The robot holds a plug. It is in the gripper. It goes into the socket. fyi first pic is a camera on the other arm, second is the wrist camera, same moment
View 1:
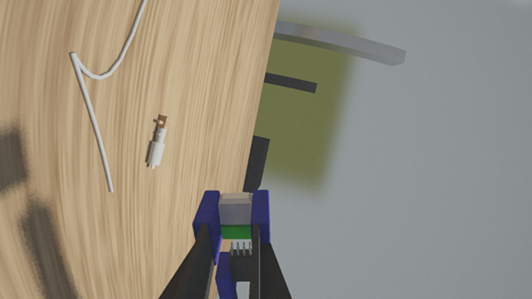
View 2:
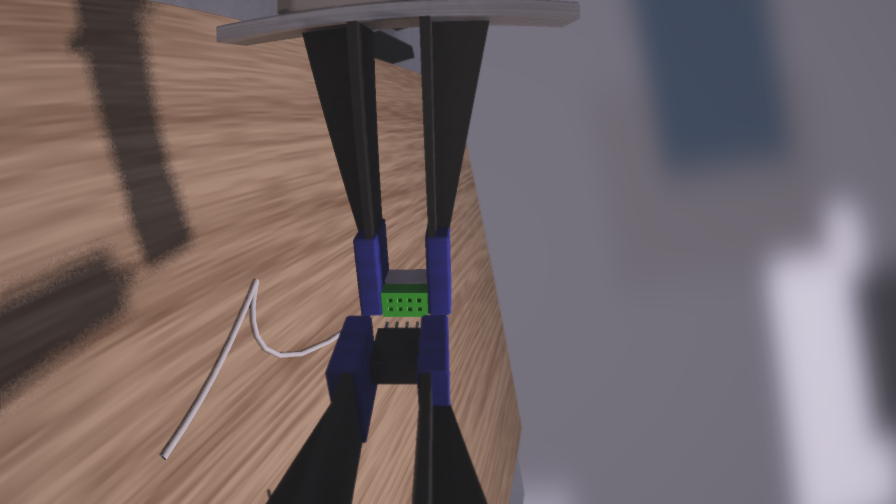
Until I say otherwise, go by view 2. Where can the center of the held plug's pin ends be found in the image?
(402, 327)
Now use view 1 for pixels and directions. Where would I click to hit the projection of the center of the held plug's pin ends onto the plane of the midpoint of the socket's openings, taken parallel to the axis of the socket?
(239, 230)
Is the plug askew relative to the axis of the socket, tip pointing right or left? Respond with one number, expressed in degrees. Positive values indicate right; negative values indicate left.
-1.3
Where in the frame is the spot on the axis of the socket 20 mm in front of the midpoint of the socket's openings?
(241, 260)
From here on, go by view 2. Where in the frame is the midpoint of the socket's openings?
(404, 305)
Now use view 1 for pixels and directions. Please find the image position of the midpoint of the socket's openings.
(238, 233)
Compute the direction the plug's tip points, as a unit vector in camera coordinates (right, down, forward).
[-0.04, -0.94, -0.35]
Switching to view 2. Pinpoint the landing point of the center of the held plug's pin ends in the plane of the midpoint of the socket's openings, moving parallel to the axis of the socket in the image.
(405, 313)
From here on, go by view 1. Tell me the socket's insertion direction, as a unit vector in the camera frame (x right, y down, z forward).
[-0.02, -0.94, -0.35]
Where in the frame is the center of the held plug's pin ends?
(240, 244)
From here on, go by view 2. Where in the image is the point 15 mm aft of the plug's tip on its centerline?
(399, 350)
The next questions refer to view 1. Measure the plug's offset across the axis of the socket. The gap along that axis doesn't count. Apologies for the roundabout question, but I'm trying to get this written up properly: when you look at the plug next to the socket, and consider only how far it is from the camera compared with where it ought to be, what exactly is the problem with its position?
It's too far from the camera
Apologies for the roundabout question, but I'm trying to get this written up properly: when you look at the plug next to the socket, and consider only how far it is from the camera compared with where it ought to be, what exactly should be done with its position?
Move it closer to the camera
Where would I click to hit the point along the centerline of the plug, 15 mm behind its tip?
(242, 262)
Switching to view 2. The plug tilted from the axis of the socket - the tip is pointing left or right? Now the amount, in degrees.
1.3° left
